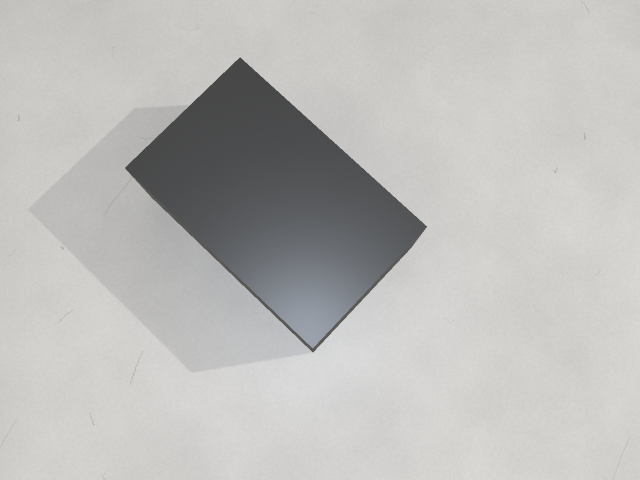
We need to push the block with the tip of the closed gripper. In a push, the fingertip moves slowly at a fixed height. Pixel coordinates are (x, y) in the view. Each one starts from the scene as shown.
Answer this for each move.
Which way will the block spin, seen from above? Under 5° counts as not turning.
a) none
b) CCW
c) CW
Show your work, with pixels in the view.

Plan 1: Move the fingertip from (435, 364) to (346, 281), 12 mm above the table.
Center of mass: (278, 211)
Looking along the push, its line passes 1 mm left of the center of mass.
That leaves almost no lever to turn it.
Answer: a

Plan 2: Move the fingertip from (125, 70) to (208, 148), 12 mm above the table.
Center of mass: (278, 211)
The line of the push goes through the center of mass.
That leaves almost no lever to turn it.
Answer: a
